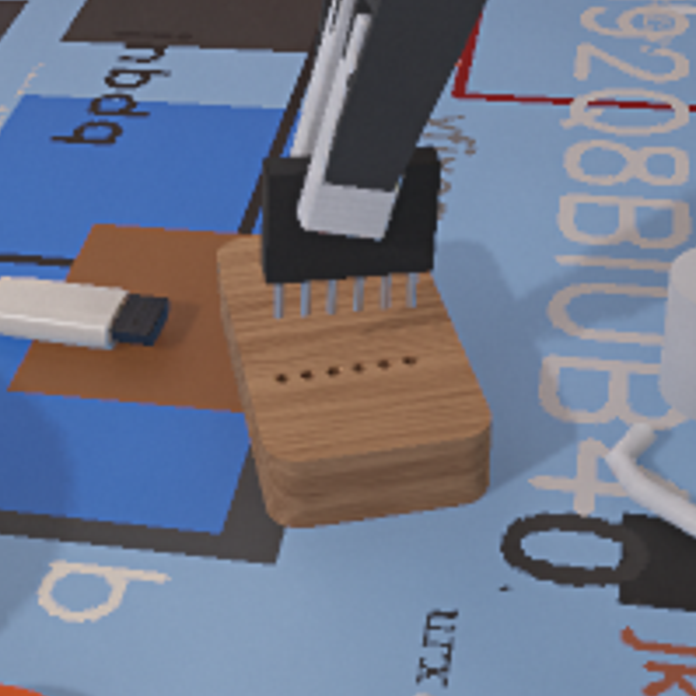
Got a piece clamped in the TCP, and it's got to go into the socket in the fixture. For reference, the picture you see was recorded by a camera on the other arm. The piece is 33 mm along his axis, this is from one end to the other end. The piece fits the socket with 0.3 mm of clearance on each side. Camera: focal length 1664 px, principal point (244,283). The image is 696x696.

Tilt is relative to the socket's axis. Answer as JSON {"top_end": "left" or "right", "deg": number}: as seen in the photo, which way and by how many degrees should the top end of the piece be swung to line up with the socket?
{"top_end": "left", "deg": 3}
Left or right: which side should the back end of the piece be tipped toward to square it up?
Left
